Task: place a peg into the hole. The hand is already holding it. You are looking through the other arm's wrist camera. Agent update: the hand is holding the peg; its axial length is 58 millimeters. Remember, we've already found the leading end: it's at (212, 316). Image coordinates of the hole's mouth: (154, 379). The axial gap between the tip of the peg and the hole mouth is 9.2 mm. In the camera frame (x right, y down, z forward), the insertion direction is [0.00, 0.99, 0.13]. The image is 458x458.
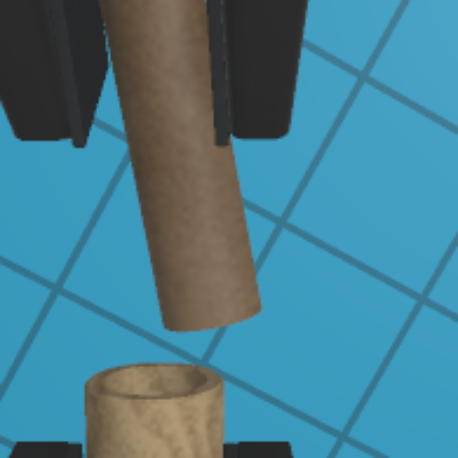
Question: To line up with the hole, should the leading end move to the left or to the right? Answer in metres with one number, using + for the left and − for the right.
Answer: 0.0071

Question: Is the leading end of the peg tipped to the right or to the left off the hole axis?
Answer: Right

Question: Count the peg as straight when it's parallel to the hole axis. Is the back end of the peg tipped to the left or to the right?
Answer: left

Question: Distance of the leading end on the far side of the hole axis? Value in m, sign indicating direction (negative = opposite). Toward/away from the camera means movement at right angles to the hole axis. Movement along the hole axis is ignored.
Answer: -0.0059
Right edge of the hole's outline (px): (207, 378)
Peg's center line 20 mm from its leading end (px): (181, 149)
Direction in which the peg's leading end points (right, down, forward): [0.18, 0.97, 0.14]
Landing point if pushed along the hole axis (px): (213, 392)
